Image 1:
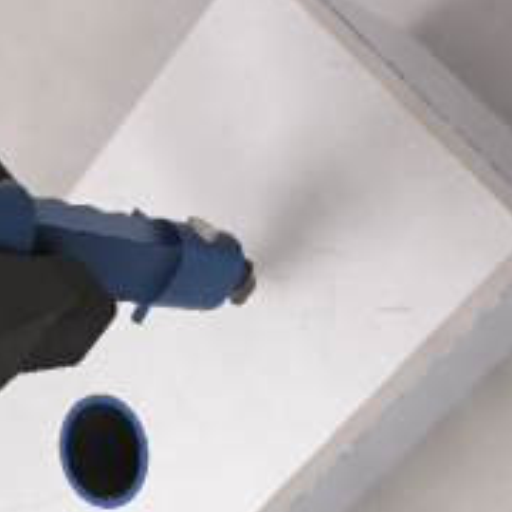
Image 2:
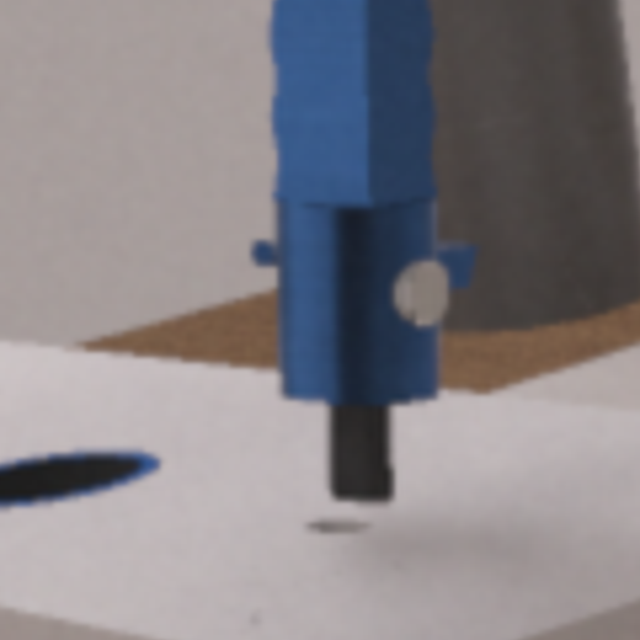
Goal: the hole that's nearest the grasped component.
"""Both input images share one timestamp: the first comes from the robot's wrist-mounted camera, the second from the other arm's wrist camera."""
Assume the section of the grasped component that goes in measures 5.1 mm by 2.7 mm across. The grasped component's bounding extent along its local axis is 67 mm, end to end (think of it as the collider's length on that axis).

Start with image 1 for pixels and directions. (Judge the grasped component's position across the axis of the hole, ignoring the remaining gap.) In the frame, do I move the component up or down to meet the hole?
down
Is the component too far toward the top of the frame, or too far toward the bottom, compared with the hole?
Too far toward the top
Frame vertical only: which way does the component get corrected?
Toward the bottom
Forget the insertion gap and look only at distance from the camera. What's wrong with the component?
Too close to the camera.
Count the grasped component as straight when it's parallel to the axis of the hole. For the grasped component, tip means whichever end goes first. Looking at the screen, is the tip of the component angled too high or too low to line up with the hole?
Too low
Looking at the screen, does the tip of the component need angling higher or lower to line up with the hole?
Higher
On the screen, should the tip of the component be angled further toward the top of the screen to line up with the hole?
Yes
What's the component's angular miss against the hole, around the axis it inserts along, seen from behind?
10 degrees counterclockwise
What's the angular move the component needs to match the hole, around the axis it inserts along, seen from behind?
10 degrees clockwise
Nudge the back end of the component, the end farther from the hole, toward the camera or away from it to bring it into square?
Toward the camera
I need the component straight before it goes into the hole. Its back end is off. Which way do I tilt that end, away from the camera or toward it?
Toward the camera.
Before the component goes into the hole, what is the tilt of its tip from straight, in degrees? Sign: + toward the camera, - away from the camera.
+3°
